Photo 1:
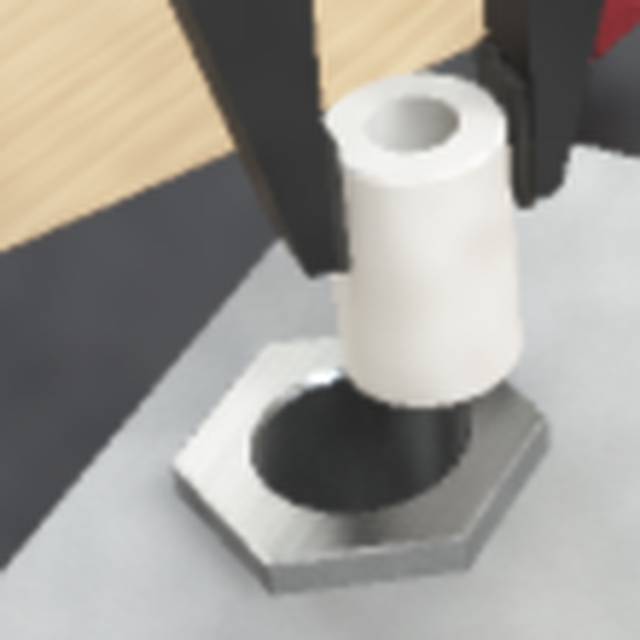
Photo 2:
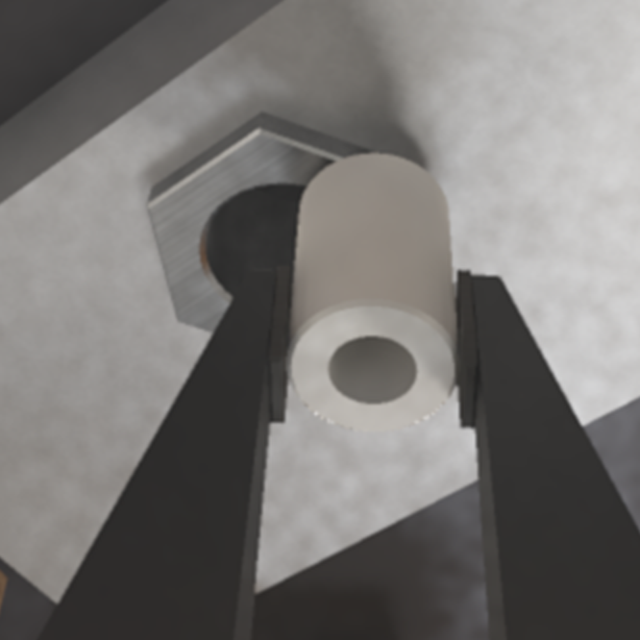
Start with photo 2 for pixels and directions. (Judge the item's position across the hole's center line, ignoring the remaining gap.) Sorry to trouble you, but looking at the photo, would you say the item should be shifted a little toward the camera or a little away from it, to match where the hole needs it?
away
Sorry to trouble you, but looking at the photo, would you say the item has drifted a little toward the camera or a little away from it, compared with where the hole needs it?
toward
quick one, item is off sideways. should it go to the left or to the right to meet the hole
to the left
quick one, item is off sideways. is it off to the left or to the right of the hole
to the right
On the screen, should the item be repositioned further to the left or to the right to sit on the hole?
It should be repositioned further to the left.
